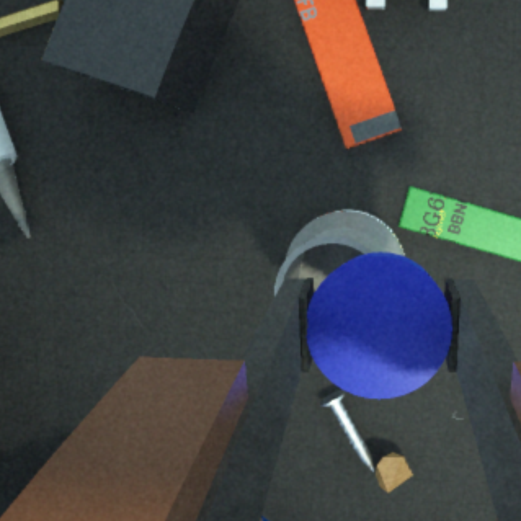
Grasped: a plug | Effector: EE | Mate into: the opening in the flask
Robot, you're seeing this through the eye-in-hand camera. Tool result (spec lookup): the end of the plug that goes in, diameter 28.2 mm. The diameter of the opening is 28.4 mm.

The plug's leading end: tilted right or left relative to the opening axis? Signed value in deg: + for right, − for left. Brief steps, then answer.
Leading end at (383, 299)
30 mm back along its center line: (379, 325)
If it were straight, that would be at (381, 326)
The difference has a component of 2.8 px left
At about 4.79 px/mm, that's 2.8 / 4.79 = 0.6 mm
Its tail end leans asin(0.6 / 30) = 1° that way, so its leading end points right
Answer: 1
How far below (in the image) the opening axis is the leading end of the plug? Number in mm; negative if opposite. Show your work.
Leading end at (383, 299), opening at (332, 296)
Gap along the axis ≈ 5.9 mm
Pushed straight in, it lands at (383, 295)
Its miss has a component of 0.3 px up in the image
Scale that way ≈ 3.67 px/mm
Offset = 0.3 / 3.67 = 0.1 mm
Answer: -0.1
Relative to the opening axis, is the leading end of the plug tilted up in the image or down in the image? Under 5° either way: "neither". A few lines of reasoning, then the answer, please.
Leading end at (383, 299)
30 mm back along its center line: (379, 325)
If it were straight, that would be at (381, 326)
The difference has a component of 0.7 px up in the image
At about 4.66 px/mm, that's 0.7 / 4.66 = 0.2 mm
Its tail end leans asin(0.2 / 30) = 0° that way
Answer: neither
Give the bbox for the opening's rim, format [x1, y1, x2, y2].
[281, 243, 385, 347]
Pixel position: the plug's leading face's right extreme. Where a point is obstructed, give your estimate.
(430, 299)
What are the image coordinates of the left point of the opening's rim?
(280, 295)
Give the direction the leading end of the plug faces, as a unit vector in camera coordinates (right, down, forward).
[0.01, -0.13, 0.99]
